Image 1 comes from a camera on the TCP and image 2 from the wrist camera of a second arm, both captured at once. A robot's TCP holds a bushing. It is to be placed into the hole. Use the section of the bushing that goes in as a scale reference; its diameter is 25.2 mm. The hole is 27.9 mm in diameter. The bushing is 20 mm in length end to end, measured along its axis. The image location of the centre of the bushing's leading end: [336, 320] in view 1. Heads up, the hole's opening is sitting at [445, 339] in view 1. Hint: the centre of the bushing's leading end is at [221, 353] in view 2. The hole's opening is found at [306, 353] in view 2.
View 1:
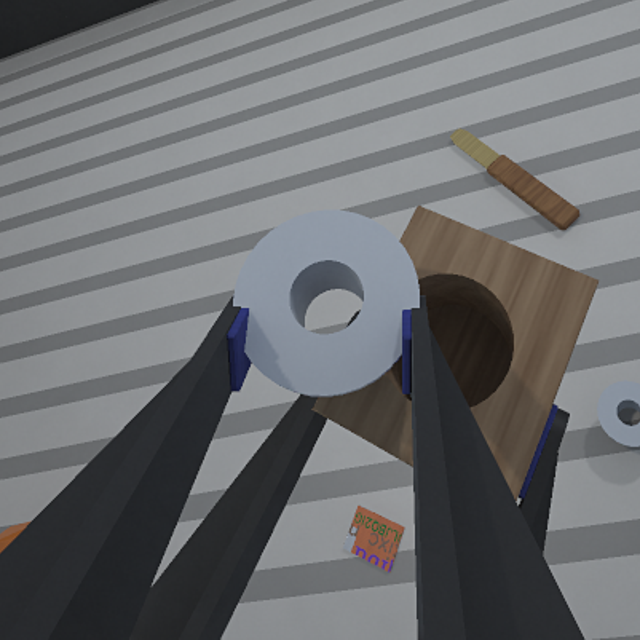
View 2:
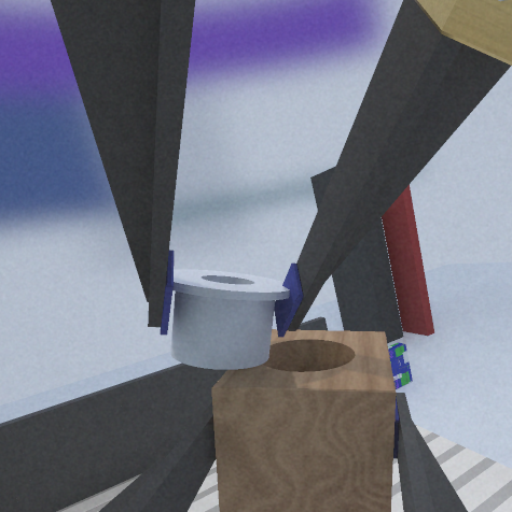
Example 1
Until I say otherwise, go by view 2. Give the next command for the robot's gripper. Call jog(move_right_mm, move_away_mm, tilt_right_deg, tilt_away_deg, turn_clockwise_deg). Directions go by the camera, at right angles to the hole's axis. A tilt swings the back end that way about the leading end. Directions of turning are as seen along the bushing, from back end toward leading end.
jog(23.1, 1.2, -8, -1, 0)
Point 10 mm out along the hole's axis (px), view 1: [441, 329]
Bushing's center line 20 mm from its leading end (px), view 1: [326, 296]
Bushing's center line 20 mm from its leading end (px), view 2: [228, 281]
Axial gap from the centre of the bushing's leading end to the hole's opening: 1.9 mm
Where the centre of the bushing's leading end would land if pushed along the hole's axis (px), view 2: [221, 360]
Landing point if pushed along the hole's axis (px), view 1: [338, 322]

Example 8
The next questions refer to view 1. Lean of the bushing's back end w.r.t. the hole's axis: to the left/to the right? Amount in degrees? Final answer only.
Right, 7.8°

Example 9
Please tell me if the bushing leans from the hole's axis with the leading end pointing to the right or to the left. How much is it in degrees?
Left, 7.8°
